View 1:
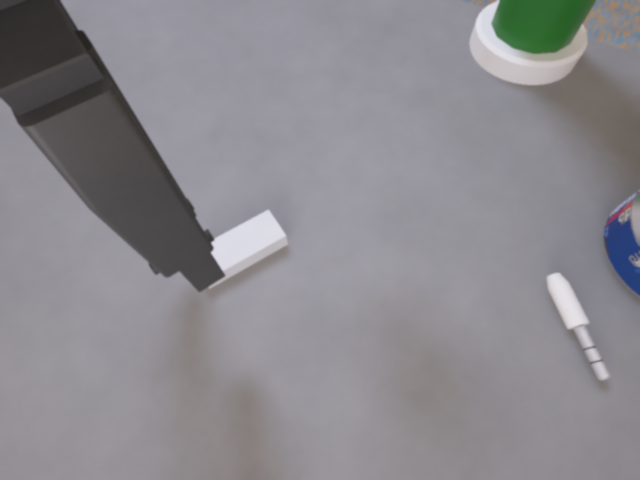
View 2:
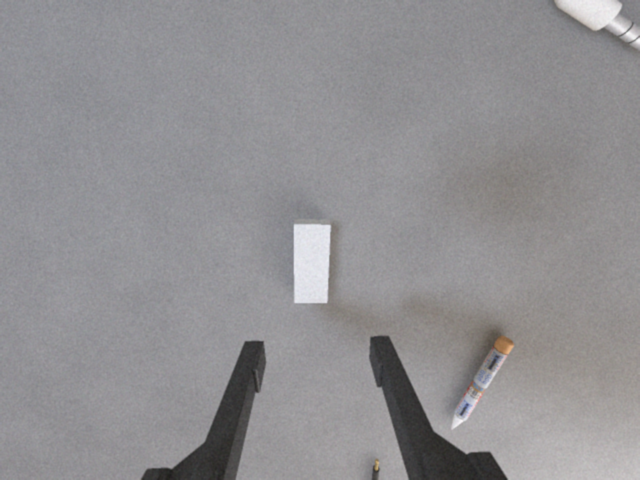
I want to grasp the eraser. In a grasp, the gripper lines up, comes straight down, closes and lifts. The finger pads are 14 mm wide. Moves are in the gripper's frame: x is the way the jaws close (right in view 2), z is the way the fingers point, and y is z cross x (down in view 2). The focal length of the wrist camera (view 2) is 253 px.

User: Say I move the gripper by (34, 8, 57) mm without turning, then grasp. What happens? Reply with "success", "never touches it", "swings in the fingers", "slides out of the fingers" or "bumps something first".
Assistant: bumps something first

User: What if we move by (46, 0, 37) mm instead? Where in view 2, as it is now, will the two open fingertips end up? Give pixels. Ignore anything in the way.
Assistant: (345, 305) and (426, 302)
